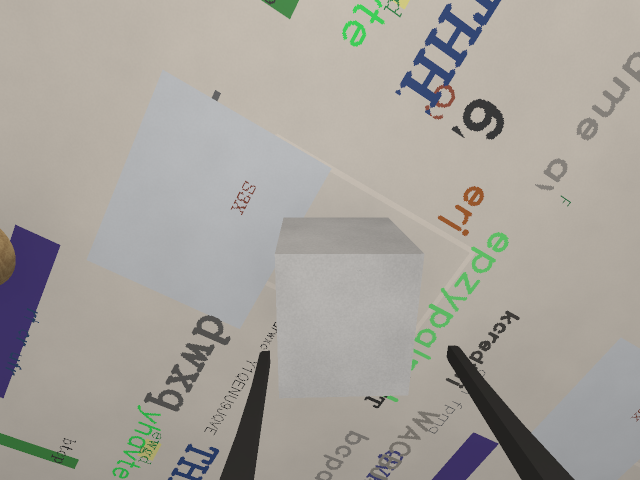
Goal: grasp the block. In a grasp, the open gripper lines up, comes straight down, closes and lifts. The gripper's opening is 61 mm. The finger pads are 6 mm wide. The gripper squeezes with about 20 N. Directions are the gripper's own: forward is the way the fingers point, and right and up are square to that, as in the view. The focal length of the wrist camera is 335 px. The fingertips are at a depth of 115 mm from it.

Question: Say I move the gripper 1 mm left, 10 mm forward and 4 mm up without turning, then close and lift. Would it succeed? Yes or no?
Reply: No

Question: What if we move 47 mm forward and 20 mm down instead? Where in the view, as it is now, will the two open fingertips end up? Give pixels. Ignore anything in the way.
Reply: (281, 331) and (404, 327)

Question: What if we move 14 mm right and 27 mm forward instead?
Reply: (309, 314) and (453, 310)

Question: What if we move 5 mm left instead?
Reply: (254, 356) and (431, 351)

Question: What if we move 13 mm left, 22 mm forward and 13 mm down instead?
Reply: (246, 349) and (393, 345)

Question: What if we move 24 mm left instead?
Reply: (197, 358) and (378, 353)

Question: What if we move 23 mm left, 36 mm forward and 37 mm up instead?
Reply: (215, 223) and (365, 221)

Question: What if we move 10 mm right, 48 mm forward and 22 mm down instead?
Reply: (301, 332) and (423, 328)
